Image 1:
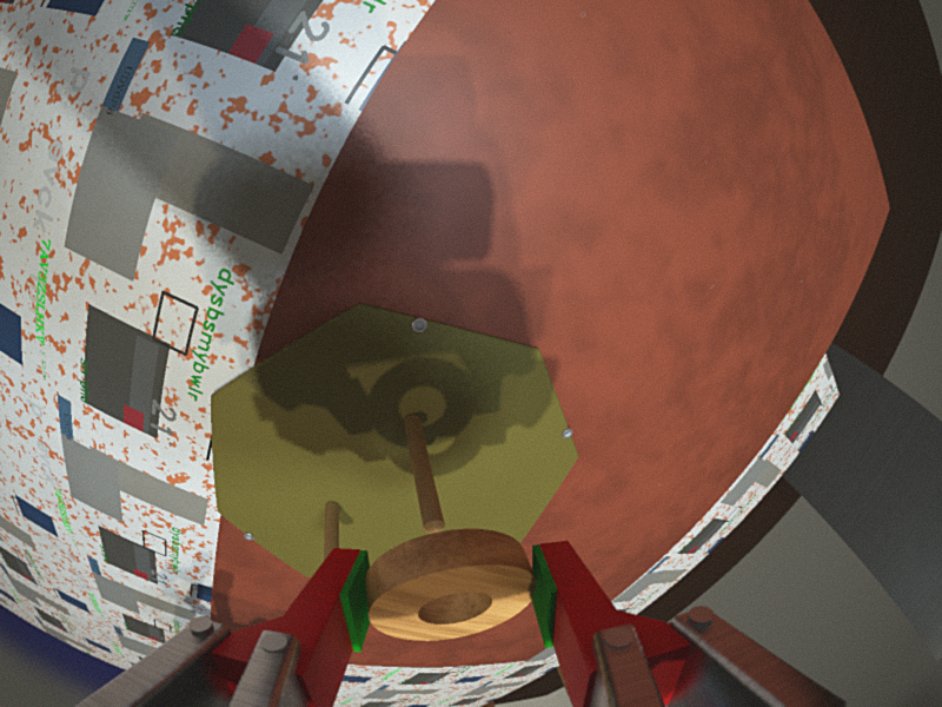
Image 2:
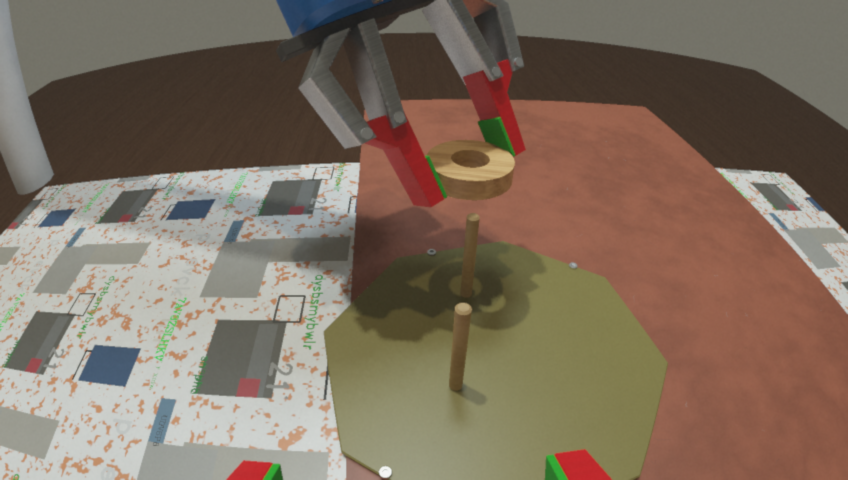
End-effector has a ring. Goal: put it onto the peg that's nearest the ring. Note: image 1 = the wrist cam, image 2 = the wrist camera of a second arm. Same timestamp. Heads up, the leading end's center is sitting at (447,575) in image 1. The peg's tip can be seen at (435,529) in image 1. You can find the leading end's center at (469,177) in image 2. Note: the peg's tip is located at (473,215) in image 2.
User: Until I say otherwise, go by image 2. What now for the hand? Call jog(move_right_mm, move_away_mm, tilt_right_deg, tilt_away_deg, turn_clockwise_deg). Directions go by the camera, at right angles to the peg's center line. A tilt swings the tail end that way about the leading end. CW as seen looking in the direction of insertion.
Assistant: jog(3.3, -3.6, 0, 0, 0)
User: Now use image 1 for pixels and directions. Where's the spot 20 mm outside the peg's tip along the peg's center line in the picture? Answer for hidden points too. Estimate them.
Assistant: (449,589)
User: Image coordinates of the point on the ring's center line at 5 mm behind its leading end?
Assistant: (451,592)
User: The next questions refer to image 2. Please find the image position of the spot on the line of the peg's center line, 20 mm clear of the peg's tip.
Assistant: (476,178)
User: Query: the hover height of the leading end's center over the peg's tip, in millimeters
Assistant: 18.5
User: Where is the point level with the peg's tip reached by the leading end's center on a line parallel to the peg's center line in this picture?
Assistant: (466,210)
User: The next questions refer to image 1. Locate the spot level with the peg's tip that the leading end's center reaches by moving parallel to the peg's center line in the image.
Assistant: (433,519)
